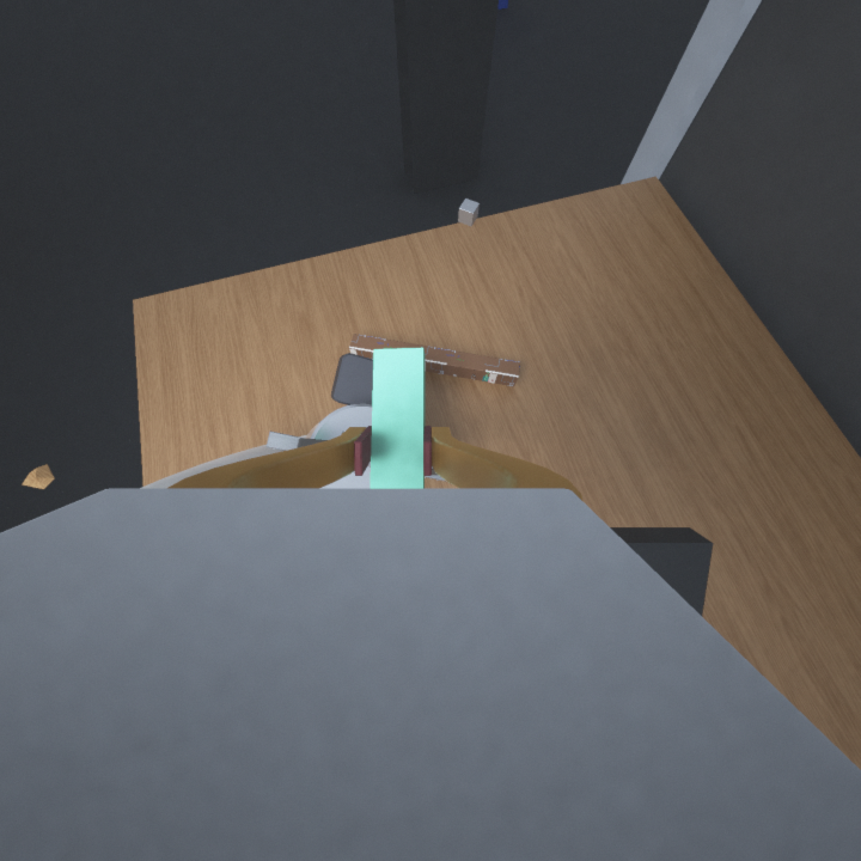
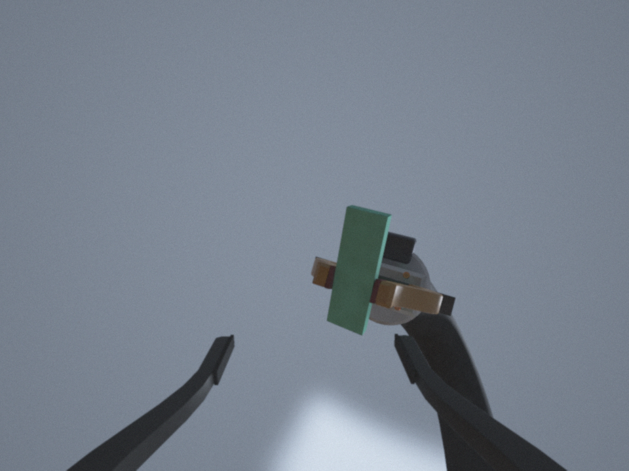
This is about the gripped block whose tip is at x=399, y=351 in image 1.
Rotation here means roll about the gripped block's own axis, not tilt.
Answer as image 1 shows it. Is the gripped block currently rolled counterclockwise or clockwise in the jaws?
Counterclockwise
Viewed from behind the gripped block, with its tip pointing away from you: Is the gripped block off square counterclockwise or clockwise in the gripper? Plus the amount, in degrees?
Counterclockwise, 5°
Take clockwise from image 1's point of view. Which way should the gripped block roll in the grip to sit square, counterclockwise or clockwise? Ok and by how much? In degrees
Clockwise, 5°
